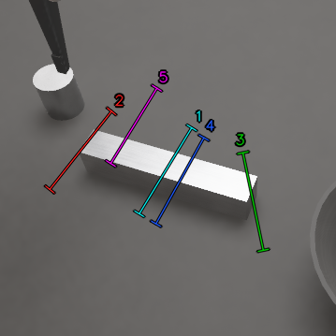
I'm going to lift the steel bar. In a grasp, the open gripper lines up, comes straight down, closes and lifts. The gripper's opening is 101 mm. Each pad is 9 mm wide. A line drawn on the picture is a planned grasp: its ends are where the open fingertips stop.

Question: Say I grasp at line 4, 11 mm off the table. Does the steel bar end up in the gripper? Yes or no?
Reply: Yes
